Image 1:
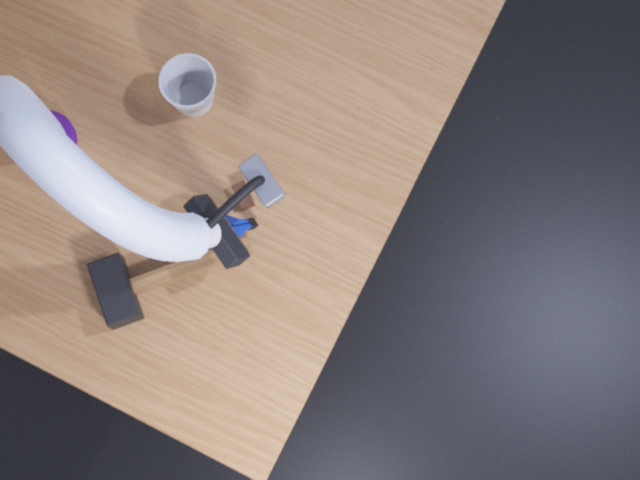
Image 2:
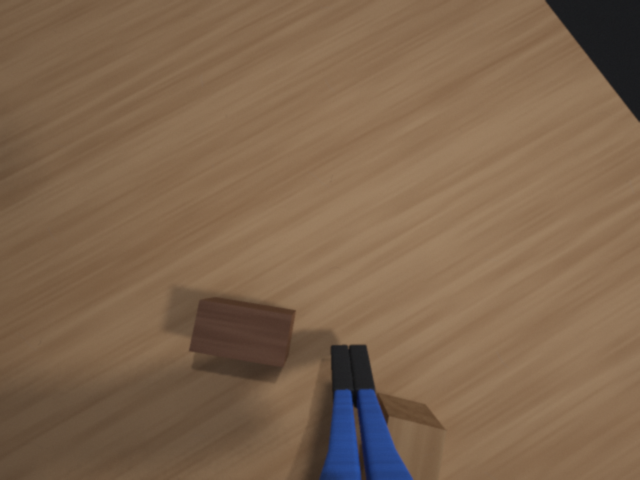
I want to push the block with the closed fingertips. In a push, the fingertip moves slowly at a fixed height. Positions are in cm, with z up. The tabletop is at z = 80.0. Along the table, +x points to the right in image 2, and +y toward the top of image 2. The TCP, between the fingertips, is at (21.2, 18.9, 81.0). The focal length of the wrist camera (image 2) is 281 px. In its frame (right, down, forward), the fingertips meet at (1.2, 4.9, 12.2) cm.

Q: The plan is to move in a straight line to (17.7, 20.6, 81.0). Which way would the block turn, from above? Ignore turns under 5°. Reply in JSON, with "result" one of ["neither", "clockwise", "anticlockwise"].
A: {"result": "anticlockwise"}
